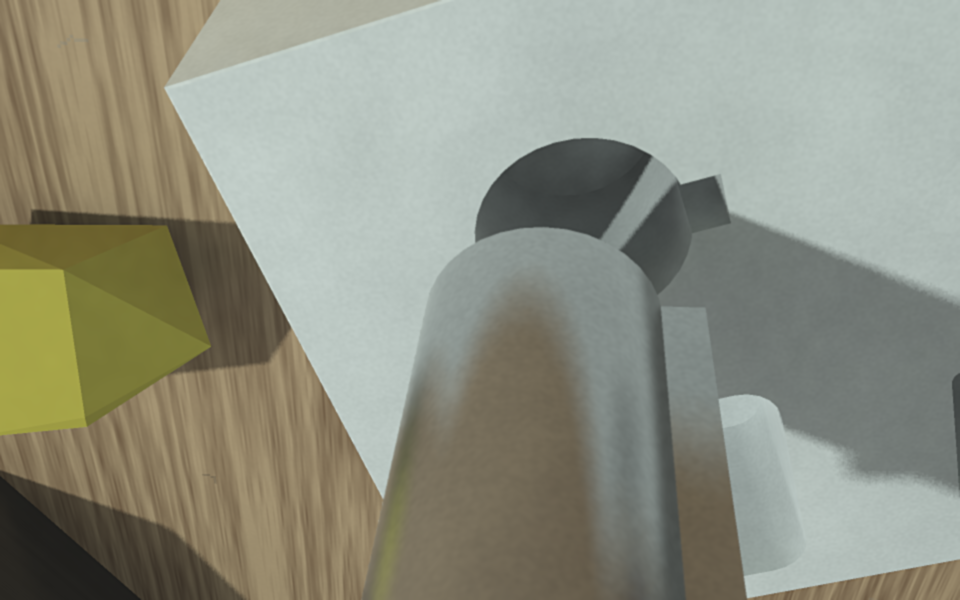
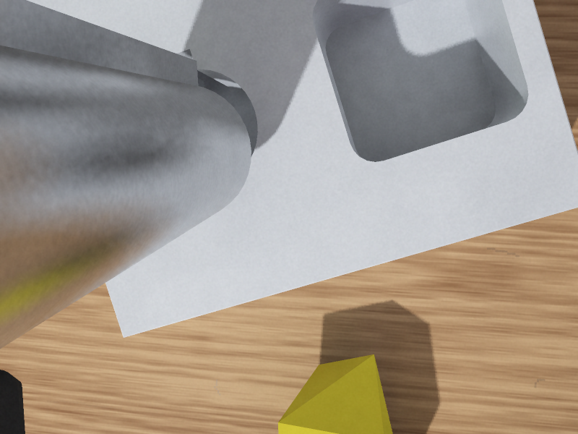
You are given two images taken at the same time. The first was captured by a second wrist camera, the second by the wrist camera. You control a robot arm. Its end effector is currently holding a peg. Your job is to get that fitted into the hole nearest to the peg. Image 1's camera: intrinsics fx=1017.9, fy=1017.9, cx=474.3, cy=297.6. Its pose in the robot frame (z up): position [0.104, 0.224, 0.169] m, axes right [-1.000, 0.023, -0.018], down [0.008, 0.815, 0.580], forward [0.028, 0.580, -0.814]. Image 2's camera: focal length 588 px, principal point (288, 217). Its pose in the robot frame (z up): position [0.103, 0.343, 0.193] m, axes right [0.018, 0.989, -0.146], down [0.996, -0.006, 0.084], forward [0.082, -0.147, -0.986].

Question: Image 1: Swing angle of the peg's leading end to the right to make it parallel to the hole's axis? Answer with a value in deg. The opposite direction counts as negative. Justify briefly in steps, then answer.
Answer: Leading end at (542, 327)
30 mm back along its center line: (530, 508)
If it were straight, that would be at (553, 504)
The difference has a component of 23.2 px to the left
At about 9.77 px/mm, that's 23.2 / 9.77 = 2.4 mm
Its tail end leans asin(2.4 / 30) = 5° that way, so its leading end points to the right
Answer: -5

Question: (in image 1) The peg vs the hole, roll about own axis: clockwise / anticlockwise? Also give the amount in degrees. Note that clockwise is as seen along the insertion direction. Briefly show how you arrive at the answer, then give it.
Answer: Across its leading end, its midline runs from (406, 323) to (682, 332)
Matched to the hole, that would run from (414, 352) to (680, 301)
So it's rolled about 16° clockwise
Answer: 16 degrees clockwise

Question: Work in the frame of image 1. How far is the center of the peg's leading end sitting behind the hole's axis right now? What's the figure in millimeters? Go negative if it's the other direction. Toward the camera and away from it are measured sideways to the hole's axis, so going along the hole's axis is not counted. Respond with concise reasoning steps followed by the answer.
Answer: Image 1: leading end at (542, 327), hole at (583, 236)
Image 2: leading end at (185, 152), hole at (199, 130)
Let g be the gap along the axis, d the offset away from image 1's camera, and s the offset to the right in image 1
s ≈ -6.4 mm
In image 1 it looks 10.8 mm out along the axis: 0.53 g + 0.84 d + 0.04 s = 10.8
In image 2 it looks 2.1 mm out along the axis: 0.3 g - 0.9 d + 0.31 s = 2.1
Solving: g = 18.4 mm, d = 1.6 mm
Answer: 1.6

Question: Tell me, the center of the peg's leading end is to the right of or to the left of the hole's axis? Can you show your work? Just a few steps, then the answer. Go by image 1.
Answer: Leading end at (542, 327), hole at (583, 236)
Gap along the axis ≈ 18.2 mm
Pushed straight in, it lands at (538, 249)
Its miss has a component of 46.1 px to the left
Scale that way ≈ 7.17 px/mm
Offset = 46.1 / 7.17 = 6.4 mm
Answer: Left

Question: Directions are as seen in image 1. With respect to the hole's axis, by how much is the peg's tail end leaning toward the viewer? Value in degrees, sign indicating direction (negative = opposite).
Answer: -1
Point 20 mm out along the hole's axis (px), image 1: (594, 322)
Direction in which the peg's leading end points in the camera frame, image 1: [0.09, -0.59, 0.80]
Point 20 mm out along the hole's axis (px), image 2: (172, 124)
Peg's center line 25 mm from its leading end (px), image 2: (144, 160)
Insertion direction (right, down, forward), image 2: [0.15, -0.08, 0.99]
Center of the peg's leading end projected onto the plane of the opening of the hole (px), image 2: (208, 154)

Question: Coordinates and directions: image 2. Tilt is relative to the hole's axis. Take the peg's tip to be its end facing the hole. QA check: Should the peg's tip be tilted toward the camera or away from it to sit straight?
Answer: The tip should be tilted 2° toward the camera.

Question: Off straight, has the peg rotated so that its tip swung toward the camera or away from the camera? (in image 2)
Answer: Away from the camera

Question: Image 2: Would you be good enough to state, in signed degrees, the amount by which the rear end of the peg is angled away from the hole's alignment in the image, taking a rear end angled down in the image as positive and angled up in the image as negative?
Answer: +4°

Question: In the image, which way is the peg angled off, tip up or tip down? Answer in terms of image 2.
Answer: Tip up

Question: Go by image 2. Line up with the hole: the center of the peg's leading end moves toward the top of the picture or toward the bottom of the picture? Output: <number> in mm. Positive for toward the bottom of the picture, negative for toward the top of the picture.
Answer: -5.8

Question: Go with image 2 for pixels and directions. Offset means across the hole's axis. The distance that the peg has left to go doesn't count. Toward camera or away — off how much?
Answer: 3.1 mm toward the camera.
